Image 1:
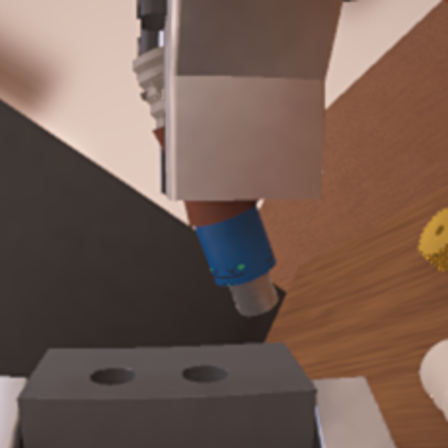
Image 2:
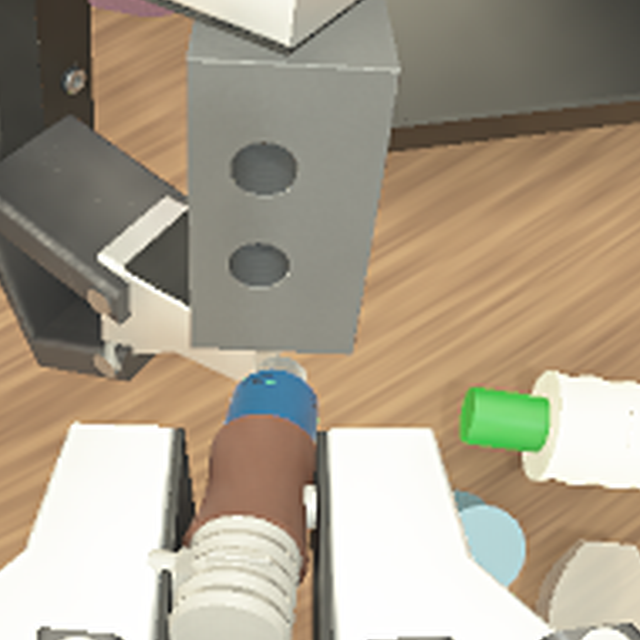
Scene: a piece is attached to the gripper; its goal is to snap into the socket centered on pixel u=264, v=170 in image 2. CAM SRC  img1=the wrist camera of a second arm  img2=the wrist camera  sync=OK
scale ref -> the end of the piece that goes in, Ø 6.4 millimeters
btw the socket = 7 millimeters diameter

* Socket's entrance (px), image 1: x=112, y=375
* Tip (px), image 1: x=258, y=305
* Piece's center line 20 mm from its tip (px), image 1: x=214, y=184
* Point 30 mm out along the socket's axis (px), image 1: x=102, y=175
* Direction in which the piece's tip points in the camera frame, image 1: [0.36, 0.90, 0.26]
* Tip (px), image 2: x=280, y=378
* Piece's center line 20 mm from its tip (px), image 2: x=259, y=484
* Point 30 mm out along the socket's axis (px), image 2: x=257, y=400
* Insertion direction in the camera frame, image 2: [0.00, -0.63, 0.78]
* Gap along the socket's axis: 10 mm
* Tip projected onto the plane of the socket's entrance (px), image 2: x=280, y=318
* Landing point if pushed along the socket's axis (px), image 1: x=257, y=363

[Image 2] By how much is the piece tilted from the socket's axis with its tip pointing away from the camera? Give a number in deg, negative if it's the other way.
20

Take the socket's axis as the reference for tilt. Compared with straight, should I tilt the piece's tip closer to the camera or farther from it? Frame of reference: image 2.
Closer to the camera.

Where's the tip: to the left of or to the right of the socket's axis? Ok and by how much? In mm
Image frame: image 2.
2 mm right

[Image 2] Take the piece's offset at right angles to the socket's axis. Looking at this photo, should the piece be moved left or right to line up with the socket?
It should be moved left.

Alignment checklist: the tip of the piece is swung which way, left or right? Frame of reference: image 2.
right

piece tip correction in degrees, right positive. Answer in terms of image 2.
-6

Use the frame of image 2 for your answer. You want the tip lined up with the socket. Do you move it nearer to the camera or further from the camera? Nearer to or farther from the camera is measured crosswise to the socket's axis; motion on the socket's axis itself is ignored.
Nearer

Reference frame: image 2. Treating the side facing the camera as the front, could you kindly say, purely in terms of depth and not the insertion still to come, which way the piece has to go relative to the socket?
Toward the front

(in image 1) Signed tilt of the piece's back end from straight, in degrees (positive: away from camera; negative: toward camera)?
-8°

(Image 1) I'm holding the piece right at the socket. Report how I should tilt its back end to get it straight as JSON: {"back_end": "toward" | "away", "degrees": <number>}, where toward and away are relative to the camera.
{"back_end": "away", "degrees": 8}
